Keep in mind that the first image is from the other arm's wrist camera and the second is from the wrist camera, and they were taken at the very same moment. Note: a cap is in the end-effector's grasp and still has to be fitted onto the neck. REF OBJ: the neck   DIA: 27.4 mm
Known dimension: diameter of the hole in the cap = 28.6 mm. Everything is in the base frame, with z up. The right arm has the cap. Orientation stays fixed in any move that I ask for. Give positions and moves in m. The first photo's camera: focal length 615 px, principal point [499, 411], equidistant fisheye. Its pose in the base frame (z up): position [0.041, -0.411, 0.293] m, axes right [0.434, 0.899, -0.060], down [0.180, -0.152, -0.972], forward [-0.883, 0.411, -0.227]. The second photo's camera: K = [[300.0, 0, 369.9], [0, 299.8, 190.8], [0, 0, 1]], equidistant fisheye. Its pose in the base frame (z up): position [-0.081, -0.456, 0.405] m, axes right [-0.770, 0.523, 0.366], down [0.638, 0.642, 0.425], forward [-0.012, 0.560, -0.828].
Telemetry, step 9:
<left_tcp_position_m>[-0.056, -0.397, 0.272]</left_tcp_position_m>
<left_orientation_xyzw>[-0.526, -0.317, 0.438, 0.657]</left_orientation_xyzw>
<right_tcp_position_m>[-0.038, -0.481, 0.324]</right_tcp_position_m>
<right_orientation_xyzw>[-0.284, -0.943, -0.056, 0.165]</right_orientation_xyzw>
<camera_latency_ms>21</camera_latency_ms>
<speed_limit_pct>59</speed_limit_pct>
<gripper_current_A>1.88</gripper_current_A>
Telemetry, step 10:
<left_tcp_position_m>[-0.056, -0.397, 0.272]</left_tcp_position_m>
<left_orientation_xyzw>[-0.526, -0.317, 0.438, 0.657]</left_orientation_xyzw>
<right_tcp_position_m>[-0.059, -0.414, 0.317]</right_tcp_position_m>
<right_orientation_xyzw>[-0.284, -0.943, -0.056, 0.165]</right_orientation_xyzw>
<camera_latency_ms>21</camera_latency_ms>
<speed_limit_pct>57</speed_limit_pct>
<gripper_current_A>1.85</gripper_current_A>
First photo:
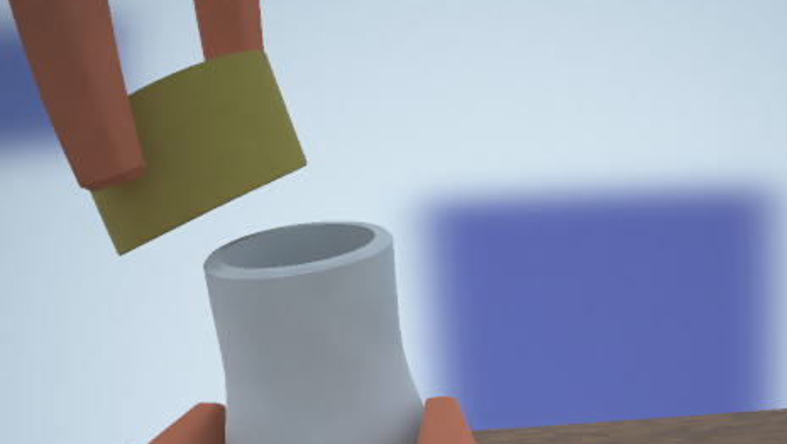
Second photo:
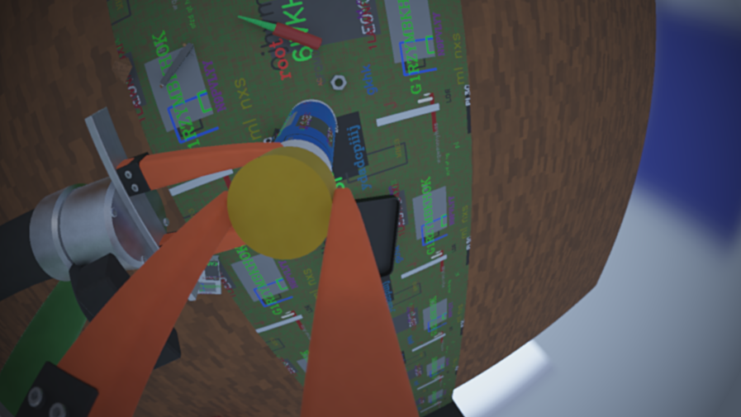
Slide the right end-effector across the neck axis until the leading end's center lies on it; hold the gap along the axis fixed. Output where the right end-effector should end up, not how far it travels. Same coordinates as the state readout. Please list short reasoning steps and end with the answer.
Now at [-0.059, -0.414, 0.317]
Move by [0.014, 0.011, -0.003]
x: -0.059 + 0.014 = -0.045
y: -0.414 + 0.011 = -0.403
z: 0.317 - 0.003 = 0.314
Answer: [-0.045, -0.403, 0.314]
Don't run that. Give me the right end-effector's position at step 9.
[-0.038, -0.481, 0.324]
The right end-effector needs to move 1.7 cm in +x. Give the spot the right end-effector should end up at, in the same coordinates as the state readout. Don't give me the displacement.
[-0.042, -0.414, 0.317]
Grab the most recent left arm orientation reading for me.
[-0.526, -0.317, 0.438, 0.657]
